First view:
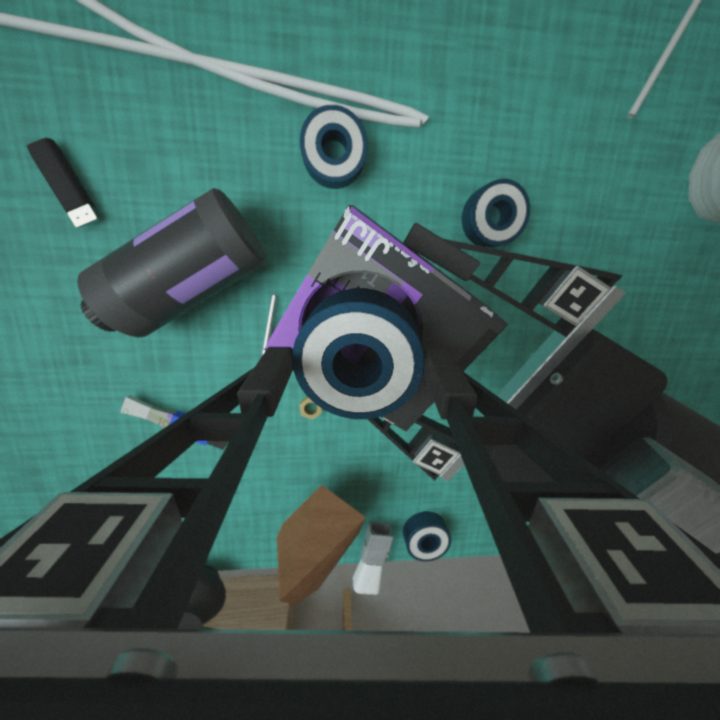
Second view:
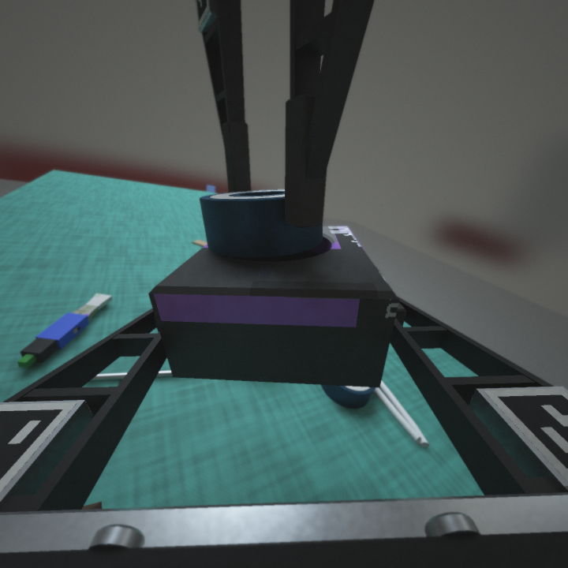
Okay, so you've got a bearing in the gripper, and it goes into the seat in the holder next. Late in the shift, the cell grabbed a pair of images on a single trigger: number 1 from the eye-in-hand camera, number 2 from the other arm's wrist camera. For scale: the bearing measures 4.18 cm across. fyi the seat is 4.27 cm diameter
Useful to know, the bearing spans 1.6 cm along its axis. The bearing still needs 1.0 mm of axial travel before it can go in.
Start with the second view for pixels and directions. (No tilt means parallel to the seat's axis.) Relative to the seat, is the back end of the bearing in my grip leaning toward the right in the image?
No

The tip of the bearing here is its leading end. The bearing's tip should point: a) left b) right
a

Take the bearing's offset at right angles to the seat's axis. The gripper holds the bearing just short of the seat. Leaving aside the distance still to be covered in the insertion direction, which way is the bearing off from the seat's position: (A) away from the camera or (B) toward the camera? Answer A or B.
B

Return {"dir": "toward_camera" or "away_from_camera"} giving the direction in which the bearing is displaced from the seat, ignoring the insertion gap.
{"dir": "toward_camera"}

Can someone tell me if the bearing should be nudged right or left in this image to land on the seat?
It should be nudged right.

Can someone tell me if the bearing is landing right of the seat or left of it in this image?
It's landing left of it.
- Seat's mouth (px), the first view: (360, 334)
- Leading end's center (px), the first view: (360, 345)
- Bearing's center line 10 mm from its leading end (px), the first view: (358, 357)
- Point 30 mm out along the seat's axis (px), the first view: (357, 374)
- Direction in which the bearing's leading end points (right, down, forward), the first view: [0.07, -0.45, 0.89]
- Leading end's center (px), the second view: (265, 239)
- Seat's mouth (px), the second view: (275, 240)
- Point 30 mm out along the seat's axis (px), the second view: (272, 151)
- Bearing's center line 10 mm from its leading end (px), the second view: (263, 212)
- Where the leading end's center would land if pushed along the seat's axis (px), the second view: (265, 242)
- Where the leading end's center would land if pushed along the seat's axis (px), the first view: (360, 344)

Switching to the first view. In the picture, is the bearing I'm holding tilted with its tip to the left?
No

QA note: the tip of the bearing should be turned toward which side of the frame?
Left
